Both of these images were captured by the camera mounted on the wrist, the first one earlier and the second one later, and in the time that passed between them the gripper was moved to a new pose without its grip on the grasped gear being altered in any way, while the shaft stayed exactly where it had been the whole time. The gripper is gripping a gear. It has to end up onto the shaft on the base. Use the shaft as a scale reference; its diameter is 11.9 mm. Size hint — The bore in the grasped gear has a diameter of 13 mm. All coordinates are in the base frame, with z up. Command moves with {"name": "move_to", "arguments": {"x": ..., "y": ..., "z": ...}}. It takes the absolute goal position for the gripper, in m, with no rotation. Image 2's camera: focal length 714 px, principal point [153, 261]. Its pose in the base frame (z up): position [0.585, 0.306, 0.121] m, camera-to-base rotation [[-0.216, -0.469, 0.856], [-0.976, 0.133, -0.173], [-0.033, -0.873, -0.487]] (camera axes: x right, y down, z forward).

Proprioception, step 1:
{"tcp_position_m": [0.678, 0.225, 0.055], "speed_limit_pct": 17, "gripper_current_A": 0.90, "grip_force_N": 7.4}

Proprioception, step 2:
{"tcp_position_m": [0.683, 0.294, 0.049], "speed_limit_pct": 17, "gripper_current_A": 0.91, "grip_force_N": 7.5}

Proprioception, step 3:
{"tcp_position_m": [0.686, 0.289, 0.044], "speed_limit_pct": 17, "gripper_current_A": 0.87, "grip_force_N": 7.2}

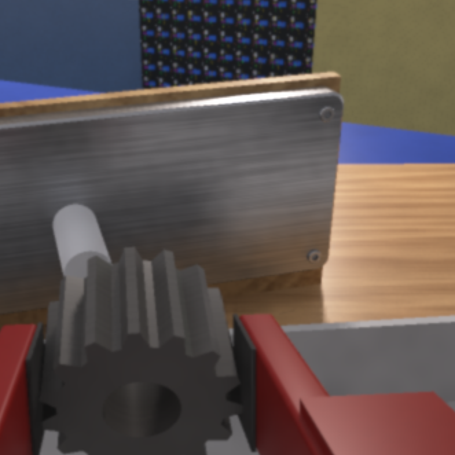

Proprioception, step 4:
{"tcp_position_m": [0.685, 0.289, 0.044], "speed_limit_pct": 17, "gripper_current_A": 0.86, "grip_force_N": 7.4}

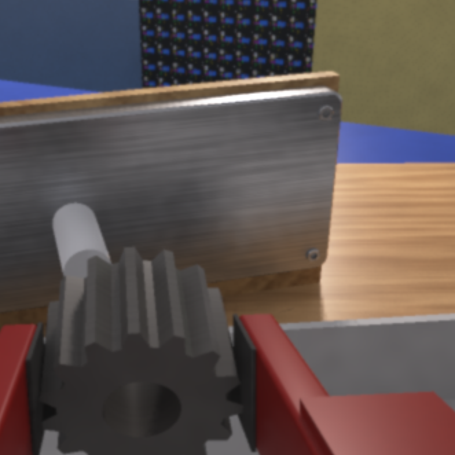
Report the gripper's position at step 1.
[0.678, 0.225, 0.055]

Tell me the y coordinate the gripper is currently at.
0.289

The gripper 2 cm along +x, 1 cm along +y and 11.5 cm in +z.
{"name": "move_to", "arguments": {"x": 0.705, "y": 0.299, "z": 0.159}}
